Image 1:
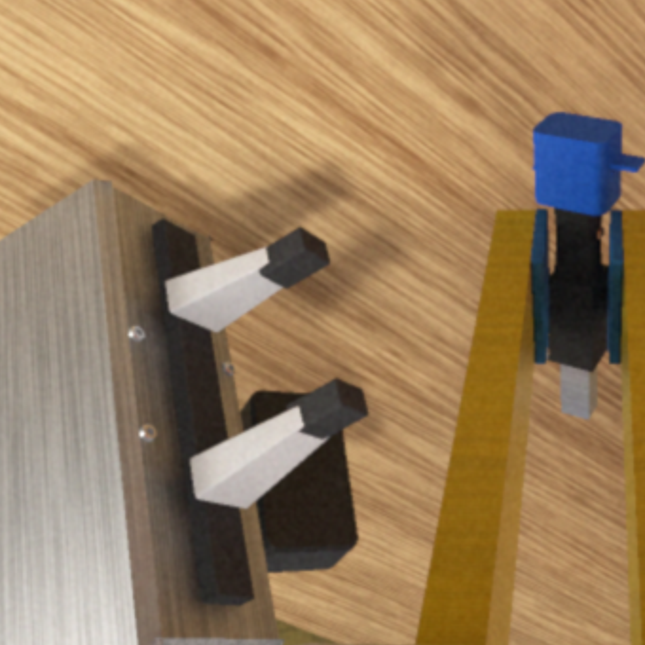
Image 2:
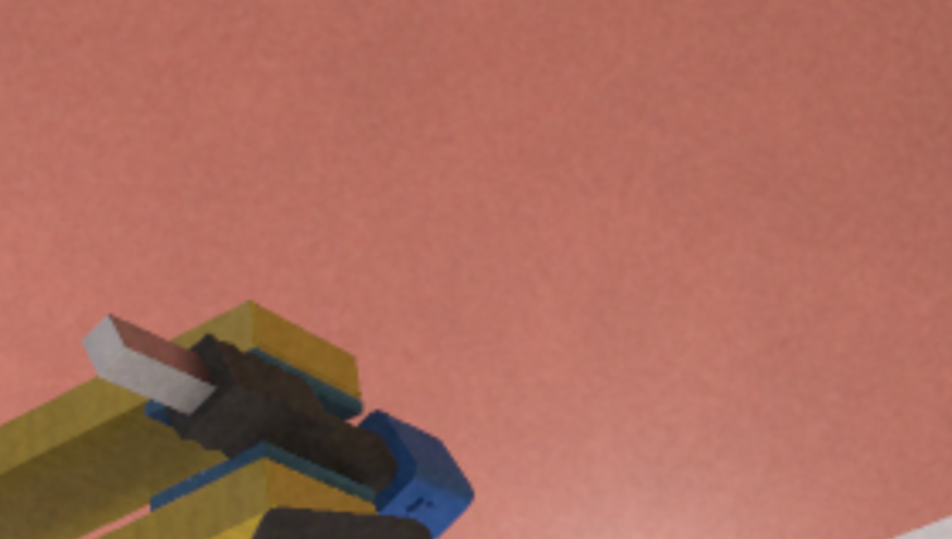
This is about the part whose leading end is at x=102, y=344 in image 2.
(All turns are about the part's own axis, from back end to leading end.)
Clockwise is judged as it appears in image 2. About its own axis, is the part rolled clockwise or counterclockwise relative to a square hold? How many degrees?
counterclockwise, 22.1 degrees

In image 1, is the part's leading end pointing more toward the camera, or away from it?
away

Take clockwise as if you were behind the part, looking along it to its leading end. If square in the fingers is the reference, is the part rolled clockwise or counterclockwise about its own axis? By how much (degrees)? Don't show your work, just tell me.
clockwise, 22.1 degrees
